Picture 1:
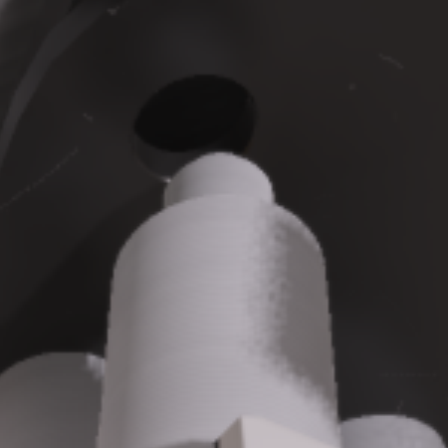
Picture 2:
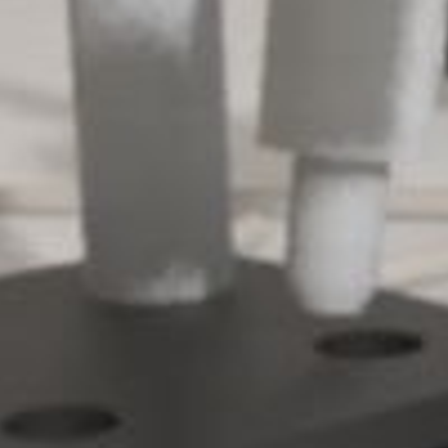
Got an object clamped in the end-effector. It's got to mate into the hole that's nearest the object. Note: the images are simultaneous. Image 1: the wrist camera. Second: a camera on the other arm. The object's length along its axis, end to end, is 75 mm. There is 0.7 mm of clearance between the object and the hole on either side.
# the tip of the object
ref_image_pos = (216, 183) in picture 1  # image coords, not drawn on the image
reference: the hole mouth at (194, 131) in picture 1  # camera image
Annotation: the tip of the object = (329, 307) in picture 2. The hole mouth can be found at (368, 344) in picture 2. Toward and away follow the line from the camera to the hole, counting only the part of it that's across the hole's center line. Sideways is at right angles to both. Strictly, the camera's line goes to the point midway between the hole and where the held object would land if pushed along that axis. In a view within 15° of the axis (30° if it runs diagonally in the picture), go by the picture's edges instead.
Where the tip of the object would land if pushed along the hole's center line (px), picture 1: (211, 160)
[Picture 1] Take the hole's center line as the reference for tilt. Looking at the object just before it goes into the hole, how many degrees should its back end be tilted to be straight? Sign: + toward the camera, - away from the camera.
-5.2°
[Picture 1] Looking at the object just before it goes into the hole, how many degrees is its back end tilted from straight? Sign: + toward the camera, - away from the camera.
+5.2°
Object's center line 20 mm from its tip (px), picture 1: (216, 315)
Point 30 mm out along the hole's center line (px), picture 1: (244, 347)
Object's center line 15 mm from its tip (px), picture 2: (341, 155)
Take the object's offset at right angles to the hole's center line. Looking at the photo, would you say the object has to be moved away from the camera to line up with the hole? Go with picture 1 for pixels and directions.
No
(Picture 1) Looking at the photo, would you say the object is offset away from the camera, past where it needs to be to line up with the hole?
Yes
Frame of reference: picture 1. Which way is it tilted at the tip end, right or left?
right
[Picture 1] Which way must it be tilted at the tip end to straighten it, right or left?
left
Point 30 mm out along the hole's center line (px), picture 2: (357, 38)
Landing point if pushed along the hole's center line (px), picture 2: (330, 344)
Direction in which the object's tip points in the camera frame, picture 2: [-0.07, 0.99, 0.11]
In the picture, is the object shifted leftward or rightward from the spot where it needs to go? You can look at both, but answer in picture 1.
It's shifted rightward.
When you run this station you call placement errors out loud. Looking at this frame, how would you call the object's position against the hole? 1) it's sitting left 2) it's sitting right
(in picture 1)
2
